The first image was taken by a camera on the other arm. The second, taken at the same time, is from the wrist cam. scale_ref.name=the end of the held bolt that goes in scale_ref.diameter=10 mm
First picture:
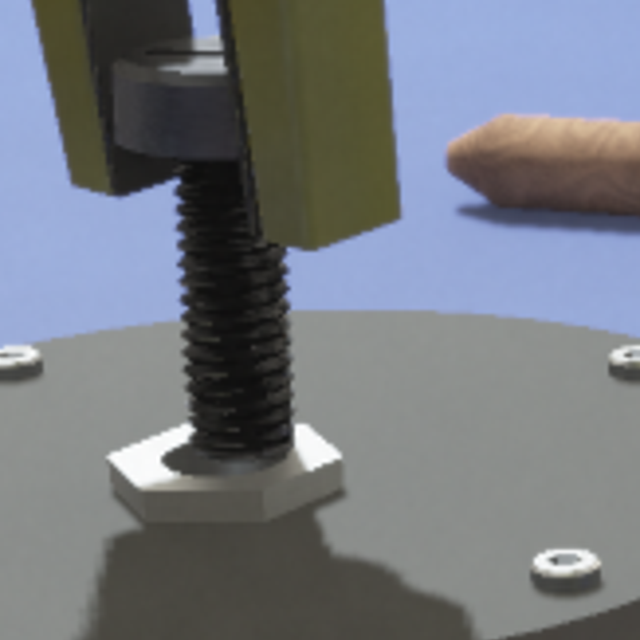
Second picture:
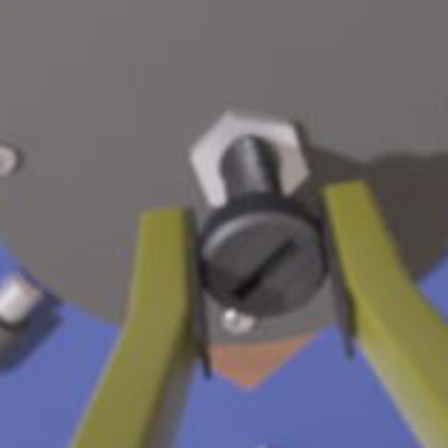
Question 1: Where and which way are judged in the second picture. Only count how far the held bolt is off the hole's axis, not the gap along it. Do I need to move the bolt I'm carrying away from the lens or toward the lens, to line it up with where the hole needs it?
I need to move it away from the lens.

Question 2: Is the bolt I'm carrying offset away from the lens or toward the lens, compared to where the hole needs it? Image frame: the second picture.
It's offset toward the lens.

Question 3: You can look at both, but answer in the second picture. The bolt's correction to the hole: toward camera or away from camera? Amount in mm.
Away from camera, 2.0 mm.

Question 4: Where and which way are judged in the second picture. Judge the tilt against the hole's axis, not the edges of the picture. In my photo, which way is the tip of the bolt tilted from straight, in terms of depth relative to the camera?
Away from the camera
